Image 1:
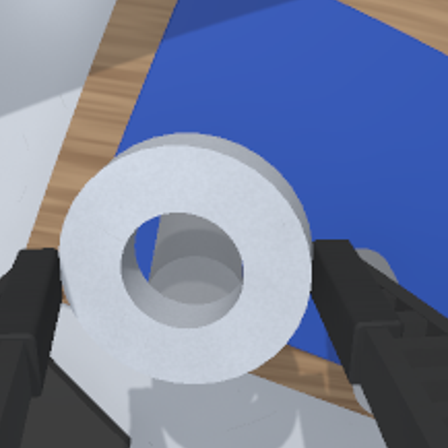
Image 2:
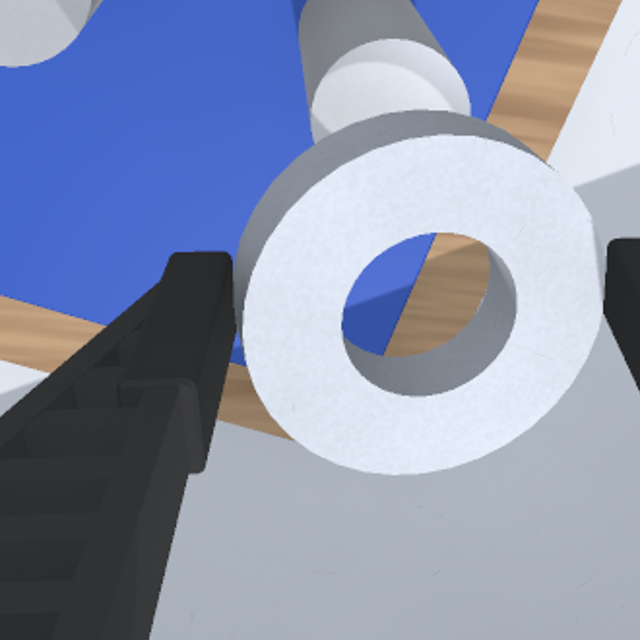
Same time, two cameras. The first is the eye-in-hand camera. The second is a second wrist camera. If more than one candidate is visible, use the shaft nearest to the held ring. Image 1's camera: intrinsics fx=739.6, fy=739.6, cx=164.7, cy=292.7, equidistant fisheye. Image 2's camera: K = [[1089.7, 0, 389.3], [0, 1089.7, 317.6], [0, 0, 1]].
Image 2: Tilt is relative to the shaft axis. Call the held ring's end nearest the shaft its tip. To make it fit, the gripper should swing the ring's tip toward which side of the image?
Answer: Right

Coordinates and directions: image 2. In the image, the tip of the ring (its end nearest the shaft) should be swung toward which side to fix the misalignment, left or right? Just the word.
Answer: right

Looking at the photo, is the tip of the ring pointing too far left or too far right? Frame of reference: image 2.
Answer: It's pointing too far left.

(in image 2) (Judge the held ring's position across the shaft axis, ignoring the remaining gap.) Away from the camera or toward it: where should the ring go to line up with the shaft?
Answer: Toward it

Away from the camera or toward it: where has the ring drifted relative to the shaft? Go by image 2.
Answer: Away from it

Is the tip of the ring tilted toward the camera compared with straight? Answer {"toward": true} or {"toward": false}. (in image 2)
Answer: {"toward": true}

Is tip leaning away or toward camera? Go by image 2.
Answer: toward
